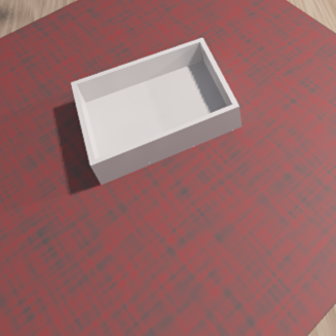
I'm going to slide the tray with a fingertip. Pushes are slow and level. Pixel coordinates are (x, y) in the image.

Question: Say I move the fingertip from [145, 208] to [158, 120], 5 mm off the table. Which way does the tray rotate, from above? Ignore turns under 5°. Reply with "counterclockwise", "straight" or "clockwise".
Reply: straight
